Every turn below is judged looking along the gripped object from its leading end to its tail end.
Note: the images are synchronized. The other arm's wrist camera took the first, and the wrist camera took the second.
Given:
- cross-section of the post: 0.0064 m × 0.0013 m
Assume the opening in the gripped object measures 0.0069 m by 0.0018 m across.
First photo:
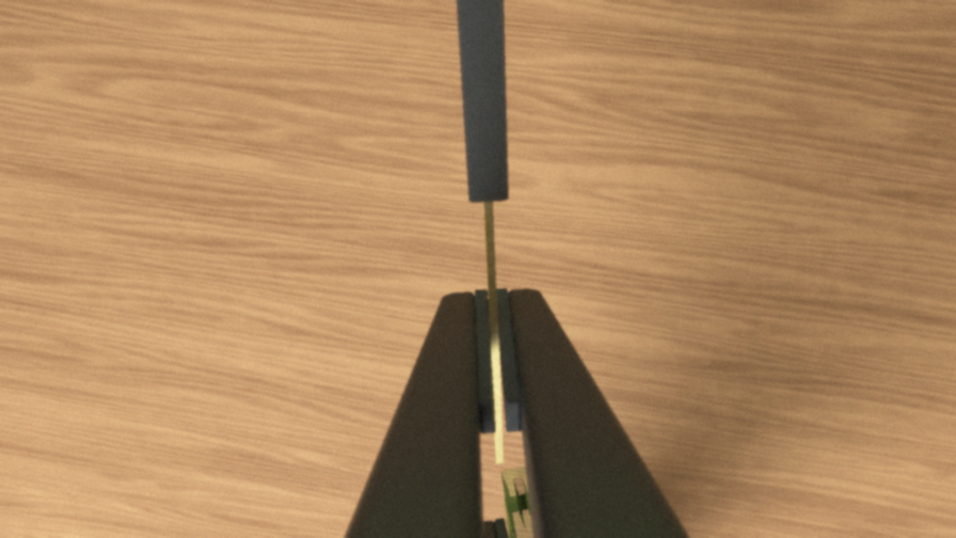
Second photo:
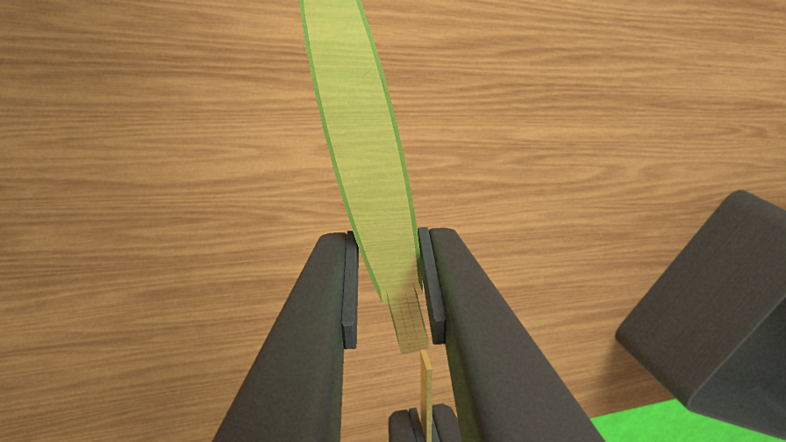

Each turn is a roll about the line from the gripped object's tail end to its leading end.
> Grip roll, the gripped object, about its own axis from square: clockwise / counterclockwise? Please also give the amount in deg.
2° clockwise

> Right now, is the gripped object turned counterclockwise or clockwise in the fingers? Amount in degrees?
2° clockwise

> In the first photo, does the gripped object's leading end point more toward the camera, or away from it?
toward
